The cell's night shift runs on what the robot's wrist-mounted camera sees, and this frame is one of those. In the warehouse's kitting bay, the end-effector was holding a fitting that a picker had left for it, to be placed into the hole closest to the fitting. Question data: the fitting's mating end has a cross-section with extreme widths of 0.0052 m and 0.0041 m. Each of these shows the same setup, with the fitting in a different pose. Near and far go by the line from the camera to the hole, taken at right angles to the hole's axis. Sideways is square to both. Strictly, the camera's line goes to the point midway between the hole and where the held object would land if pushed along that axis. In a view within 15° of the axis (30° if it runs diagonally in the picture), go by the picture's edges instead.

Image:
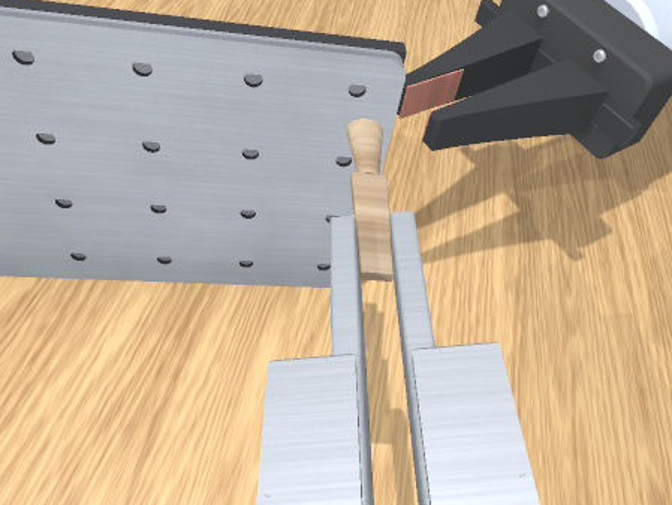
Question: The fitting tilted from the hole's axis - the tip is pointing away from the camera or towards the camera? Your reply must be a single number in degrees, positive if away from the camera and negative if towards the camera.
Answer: 5
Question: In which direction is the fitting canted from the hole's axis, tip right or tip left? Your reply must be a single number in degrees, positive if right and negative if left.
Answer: 2
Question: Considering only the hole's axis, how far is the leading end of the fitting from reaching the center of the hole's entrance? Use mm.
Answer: 21.1 mm

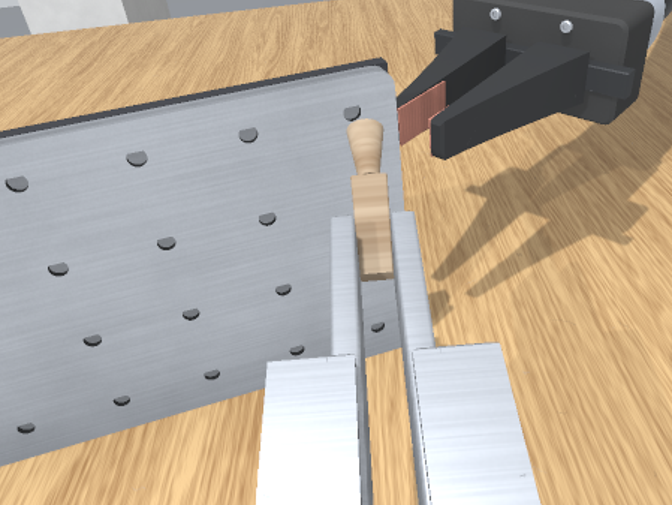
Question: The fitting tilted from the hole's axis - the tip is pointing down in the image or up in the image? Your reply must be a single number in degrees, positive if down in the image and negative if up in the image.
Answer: -12
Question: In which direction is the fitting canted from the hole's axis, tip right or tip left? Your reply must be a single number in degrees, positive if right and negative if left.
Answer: 14
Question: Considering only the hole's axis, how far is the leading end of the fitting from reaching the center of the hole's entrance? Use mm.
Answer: 12.3 mm

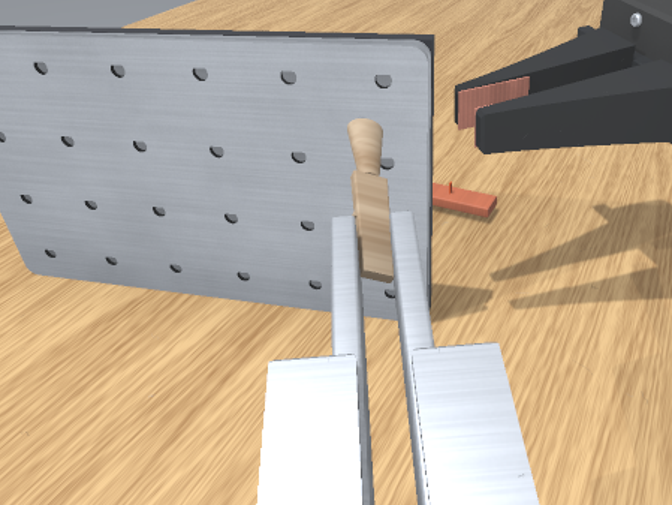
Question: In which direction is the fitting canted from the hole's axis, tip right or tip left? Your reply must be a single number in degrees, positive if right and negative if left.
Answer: -19
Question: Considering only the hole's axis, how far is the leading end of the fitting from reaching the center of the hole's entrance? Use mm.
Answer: 26.1 mm

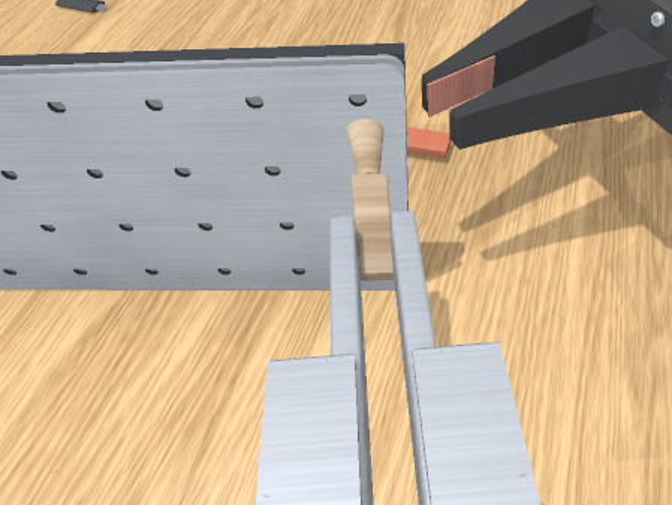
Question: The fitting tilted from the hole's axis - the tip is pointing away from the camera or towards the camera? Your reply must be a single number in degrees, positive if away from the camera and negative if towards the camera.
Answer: 7
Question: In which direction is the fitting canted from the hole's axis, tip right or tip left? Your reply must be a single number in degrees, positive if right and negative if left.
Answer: -5
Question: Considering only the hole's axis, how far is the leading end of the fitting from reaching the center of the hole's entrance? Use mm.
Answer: 13.7 mm

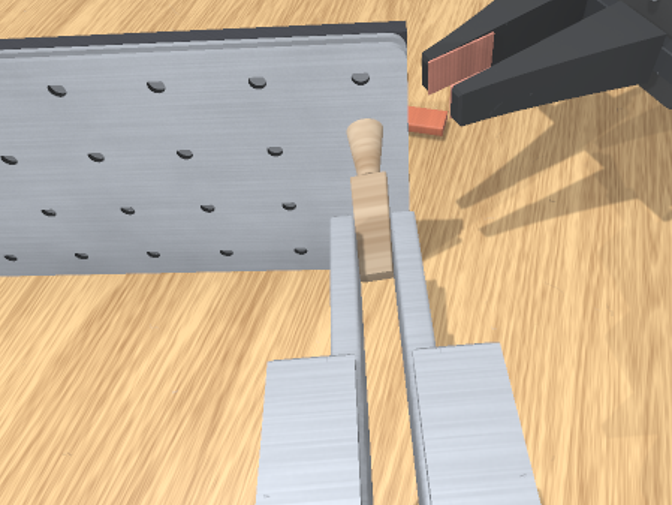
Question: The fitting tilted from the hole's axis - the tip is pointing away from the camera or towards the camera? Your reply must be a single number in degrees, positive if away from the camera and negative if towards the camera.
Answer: 9
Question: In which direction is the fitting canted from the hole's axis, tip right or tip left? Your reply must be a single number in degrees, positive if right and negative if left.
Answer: -4
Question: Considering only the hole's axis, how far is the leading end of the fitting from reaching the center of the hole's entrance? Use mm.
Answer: 19.8 mm

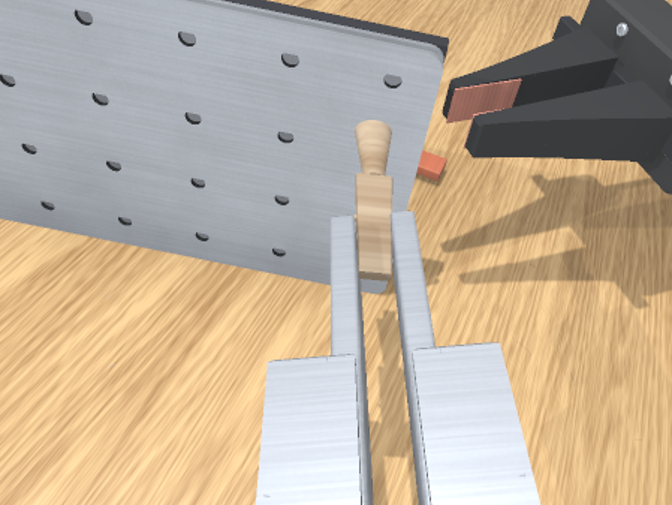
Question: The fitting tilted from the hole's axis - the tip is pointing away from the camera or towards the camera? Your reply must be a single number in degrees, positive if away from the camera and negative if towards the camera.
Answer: 3
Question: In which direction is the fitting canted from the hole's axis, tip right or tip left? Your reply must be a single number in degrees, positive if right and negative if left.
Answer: -7
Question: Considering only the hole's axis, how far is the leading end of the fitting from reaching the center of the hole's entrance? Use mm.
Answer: 19.7 mm

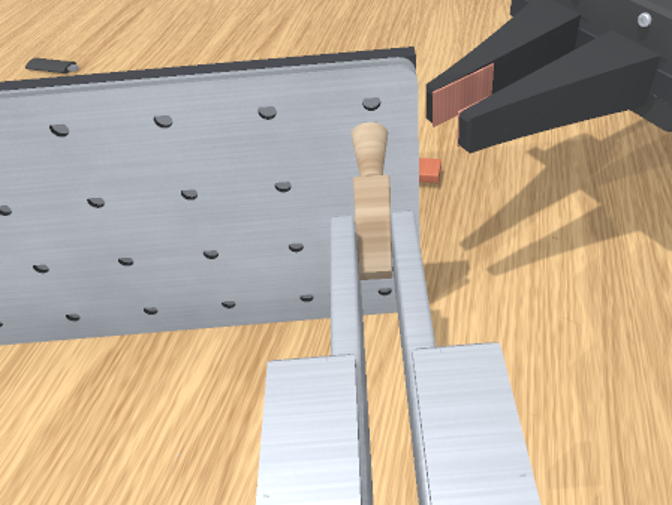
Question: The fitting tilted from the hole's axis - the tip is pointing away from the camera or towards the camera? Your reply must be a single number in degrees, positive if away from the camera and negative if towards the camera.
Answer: 2
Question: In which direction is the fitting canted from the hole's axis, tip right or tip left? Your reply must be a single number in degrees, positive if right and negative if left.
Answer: 1
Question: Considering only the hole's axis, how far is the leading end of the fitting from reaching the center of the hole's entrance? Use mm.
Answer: 13.3 mm

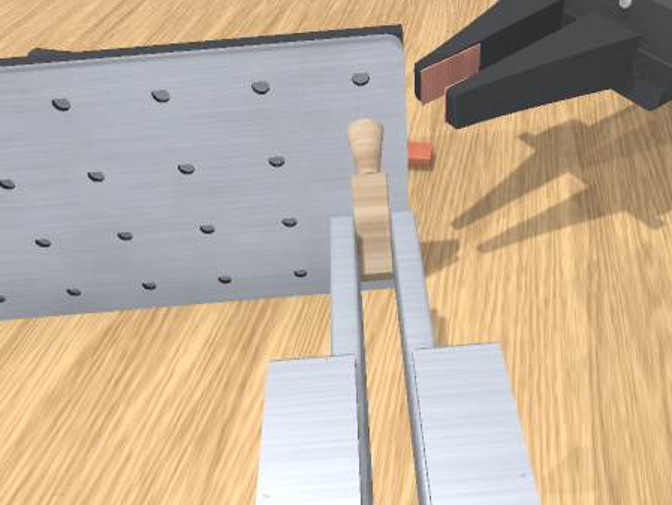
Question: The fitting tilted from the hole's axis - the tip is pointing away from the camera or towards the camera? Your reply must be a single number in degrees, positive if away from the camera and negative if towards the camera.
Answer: 0
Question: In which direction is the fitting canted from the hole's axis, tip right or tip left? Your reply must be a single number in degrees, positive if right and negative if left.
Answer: 0
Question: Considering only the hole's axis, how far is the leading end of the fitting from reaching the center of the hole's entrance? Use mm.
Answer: 26.4 mm
